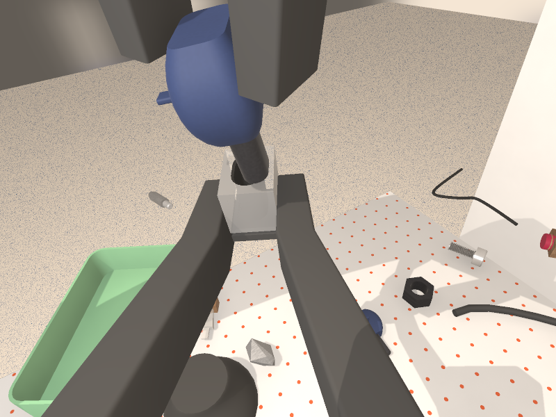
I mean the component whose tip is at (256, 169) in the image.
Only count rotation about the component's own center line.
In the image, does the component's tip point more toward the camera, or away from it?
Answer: away
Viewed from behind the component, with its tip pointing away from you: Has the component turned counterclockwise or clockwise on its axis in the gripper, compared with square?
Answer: counterclockwise
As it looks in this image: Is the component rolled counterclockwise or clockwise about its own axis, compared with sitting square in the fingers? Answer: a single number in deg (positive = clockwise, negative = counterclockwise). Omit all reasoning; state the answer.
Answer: -32
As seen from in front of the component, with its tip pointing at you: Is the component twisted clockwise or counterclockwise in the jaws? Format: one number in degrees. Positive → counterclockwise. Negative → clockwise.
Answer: -32
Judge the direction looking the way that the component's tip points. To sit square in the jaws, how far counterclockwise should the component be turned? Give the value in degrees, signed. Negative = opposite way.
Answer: -32
